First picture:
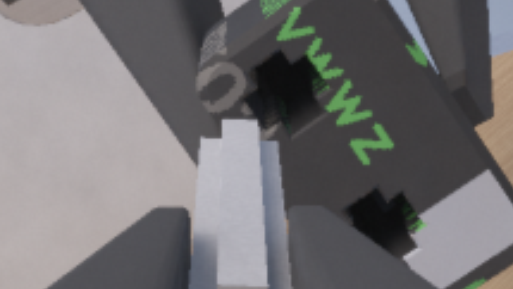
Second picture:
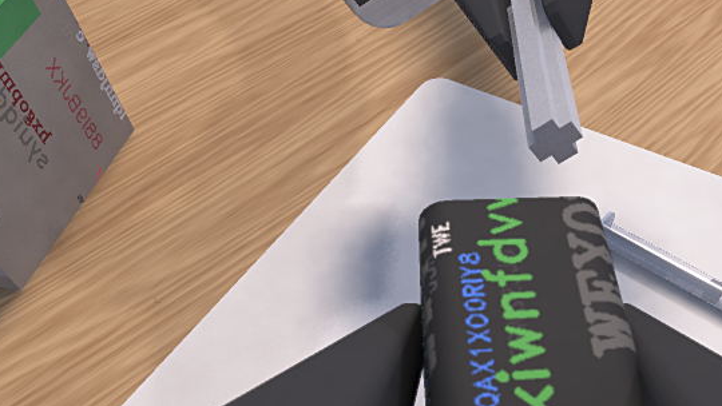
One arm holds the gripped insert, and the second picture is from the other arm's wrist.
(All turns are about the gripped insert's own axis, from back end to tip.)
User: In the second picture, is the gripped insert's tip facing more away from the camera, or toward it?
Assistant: toward
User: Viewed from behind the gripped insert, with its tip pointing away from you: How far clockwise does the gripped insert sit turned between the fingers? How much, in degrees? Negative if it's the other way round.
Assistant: 3
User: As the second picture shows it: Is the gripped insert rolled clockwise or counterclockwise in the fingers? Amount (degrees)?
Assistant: counterclockwise, 3 degrees
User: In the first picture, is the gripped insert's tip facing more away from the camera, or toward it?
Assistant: away
